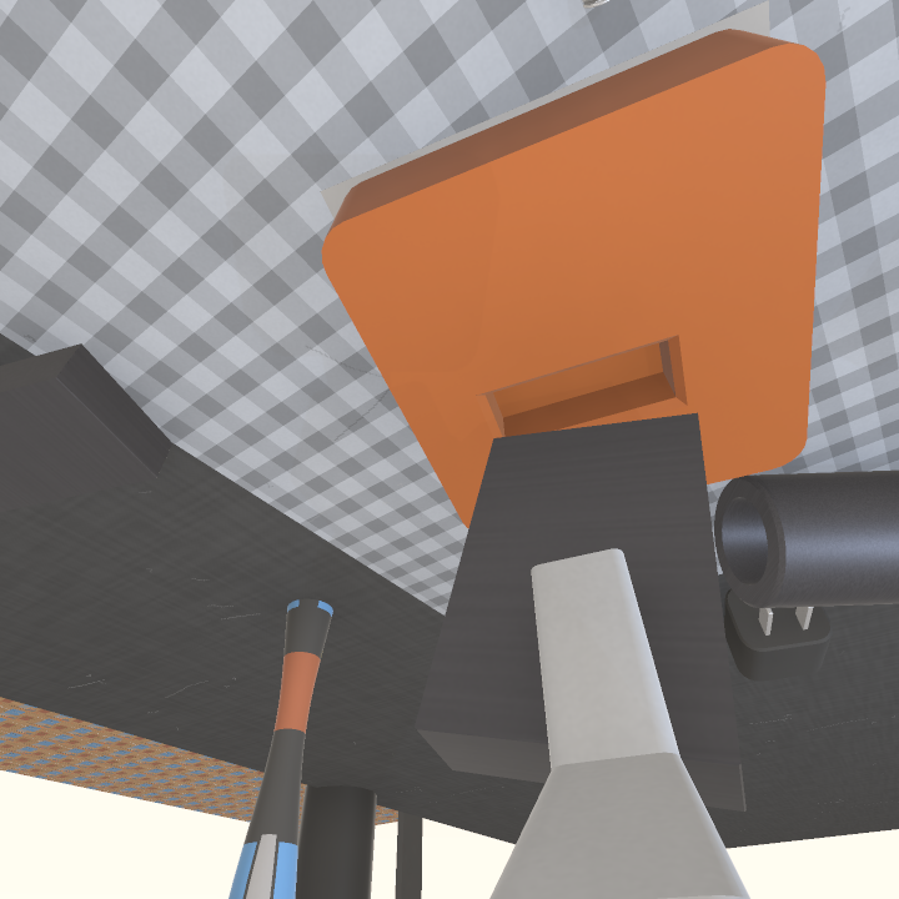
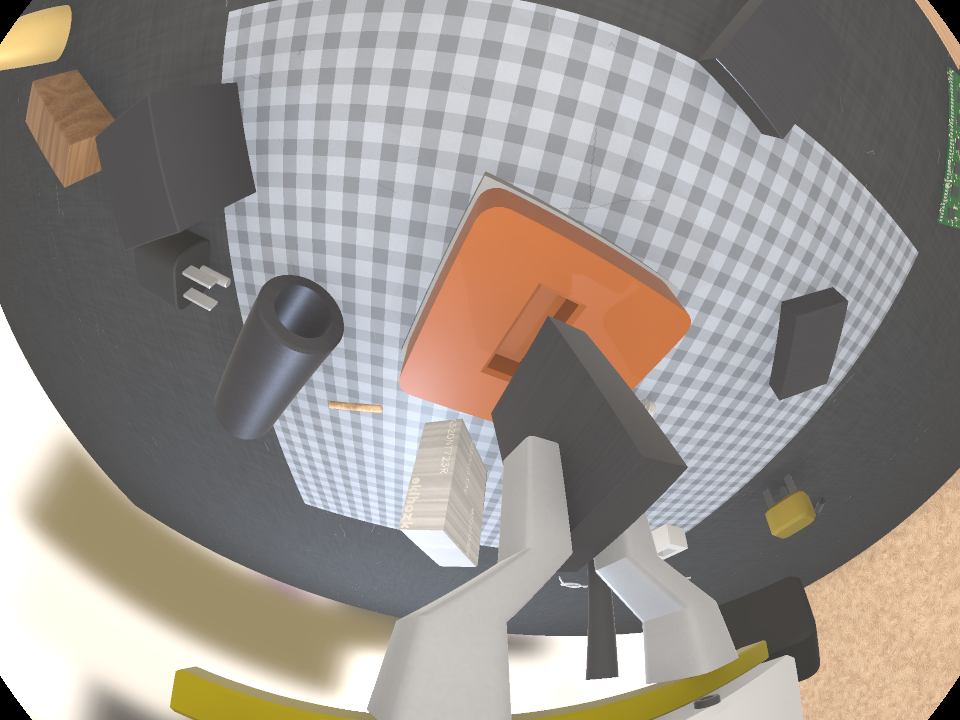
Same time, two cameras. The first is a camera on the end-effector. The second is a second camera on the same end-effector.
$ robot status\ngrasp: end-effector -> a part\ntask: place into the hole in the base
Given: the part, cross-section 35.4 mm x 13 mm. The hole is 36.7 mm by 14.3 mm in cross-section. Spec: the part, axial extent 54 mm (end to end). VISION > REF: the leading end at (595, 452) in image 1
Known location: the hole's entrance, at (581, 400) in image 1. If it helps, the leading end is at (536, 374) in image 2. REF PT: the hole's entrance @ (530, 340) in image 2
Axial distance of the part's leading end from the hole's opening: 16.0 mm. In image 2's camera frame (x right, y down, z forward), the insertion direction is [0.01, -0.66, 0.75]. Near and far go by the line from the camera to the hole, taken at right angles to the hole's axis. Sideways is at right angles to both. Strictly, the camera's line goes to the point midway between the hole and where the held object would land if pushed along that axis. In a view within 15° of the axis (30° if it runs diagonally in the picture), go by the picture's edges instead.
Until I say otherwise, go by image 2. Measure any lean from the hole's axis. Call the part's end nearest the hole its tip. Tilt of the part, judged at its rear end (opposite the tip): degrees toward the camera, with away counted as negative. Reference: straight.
9°
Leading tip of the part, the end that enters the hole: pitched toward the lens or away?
Away
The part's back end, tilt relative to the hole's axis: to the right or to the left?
Right
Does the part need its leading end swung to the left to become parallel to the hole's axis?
No
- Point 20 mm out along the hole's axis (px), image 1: (600, 467)
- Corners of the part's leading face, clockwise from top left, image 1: (493, 437), (697, 412), (704, 468), (513, 485)
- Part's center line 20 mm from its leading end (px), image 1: (588, 538)
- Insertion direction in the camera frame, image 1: [0.01, -0.66, 0.75]
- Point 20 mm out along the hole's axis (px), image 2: (537, 383)
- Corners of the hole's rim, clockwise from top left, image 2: (541, 288), (580, 307), (521, 383), (486, 370)
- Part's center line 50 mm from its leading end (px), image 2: (598, 512)
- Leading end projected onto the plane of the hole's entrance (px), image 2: (531, 340)
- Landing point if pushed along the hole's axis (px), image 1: (581, 400)
